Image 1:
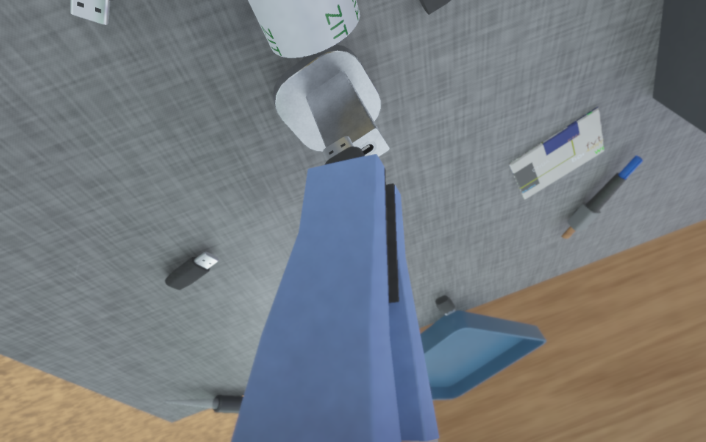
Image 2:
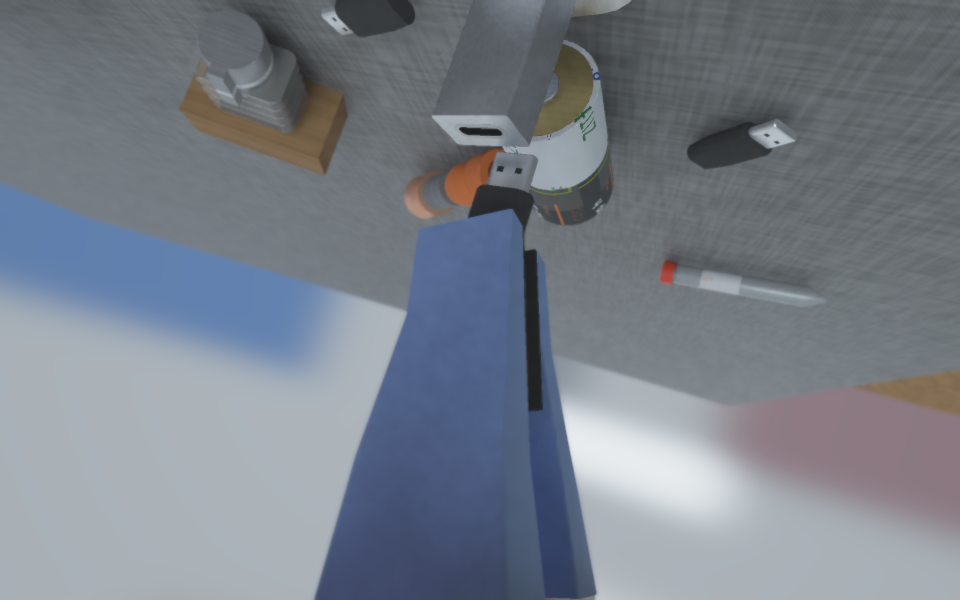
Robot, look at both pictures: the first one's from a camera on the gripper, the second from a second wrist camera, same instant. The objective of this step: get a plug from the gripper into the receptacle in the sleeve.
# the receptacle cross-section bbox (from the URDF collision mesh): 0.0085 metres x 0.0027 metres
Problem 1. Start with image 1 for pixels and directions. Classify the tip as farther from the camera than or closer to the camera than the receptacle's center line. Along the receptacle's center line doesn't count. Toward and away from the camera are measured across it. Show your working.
Image 1: tip at [336, 145], receptacle at [360, 153]
Image 2: tip at [517, 155], receptacle at [480, 131]
Let g be the gap along the axis, d the offset away from image 1's camera, and s the offset to the right in image 1
s ≈ -5.1 mm
In image 1 it looks -4.9 mm out along the axis: 0.67 g + 0.75 d + 0.02 s = -4.9
In image 2 it looks 1.7 mm out along the axis: 0.91 g - 0.37 d + 0.2 s = 1.7
Solving: g = 0.3 mm, d = -6.7 mm
So: Closer

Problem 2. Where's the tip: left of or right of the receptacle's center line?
Left

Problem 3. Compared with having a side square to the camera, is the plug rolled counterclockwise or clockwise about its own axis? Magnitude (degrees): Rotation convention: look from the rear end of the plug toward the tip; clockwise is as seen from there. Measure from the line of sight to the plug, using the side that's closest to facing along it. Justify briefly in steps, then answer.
Across its tip, its midline runs from [323, 153] to [349, 137]
Square to the camera, that would run from [322, 151] to [349, 138]
So it's rolled about 8° counterclockwise
So: Counterclockwise, 8°

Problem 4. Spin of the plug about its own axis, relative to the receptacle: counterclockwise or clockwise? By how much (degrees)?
Clockwise, 4°

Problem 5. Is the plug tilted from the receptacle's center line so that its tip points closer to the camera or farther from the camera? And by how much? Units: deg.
Farther, 3°
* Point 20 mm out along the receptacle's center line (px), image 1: [383, 202]
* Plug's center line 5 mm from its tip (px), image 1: [340, 155]
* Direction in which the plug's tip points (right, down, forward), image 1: [-0.27, -0.68, 0.68]
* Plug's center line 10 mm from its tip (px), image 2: [501, 208]
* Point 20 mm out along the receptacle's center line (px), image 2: [443, 239]
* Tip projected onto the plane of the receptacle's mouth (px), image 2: [517, 154]
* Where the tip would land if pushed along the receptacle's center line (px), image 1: [335, 144]

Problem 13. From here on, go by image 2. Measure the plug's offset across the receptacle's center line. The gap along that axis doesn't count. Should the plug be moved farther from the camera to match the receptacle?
No

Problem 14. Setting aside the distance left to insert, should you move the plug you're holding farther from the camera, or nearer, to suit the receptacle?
Nearer

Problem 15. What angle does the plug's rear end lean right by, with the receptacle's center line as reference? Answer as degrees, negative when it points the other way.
1
